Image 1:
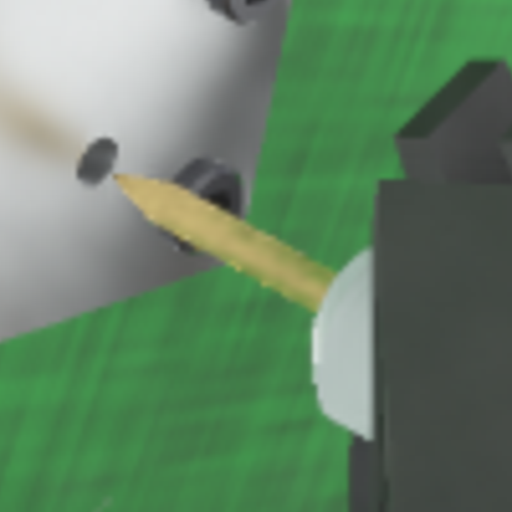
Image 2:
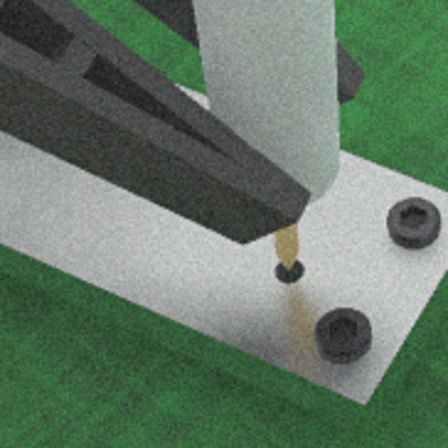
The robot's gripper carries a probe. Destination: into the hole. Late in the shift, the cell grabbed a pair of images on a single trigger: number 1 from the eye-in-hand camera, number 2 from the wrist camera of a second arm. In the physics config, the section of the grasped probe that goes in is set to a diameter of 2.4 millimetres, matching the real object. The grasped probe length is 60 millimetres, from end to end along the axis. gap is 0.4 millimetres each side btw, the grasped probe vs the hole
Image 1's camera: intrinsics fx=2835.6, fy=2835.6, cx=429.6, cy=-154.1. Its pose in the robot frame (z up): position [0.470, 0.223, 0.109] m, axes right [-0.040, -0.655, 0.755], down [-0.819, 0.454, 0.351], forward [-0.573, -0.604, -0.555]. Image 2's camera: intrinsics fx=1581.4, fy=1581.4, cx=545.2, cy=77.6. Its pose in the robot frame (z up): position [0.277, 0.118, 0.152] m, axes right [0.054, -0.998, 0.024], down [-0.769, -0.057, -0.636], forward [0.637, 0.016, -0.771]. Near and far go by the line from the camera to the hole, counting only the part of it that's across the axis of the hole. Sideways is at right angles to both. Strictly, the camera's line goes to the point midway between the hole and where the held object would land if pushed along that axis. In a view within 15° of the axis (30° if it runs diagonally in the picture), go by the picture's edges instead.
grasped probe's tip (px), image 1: [114, 175]
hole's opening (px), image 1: [97, 162]
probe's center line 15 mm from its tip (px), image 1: [319, 289]
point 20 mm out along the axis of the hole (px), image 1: [358, 318]
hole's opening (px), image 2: [289, 270]
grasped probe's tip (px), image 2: [289, 268]
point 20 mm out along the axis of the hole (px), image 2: [267, 155]
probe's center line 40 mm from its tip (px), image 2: [266, 21]
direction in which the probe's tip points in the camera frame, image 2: [-0.08, 0.61, 0.79]
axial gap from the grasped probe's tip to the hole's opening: 1.2 mm
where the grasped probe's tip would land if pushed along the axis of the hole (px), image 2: [290, 274]
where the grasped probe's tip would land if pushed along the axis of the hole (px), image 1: [100, 167]
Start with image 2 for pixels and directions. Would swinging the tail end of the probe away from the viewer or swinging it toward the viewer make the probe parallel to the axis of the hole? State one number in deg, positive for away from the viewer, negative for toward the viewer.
3
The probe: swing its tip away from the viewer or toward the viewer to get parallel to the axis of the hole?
toward
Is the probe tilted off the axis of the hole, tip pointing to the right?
no
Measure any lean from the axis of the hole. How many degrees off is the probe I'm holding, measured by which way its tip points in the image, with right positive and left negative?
-3°
